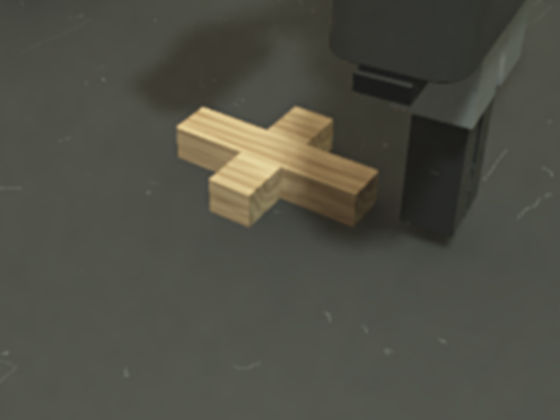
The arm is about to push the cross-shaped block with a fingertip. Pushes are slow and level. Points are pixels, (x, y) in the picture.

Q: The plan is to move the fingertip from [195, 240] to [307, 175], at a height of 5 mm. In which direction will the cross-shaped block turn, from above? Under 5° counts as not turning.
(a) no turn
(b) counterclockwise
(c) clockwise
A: b
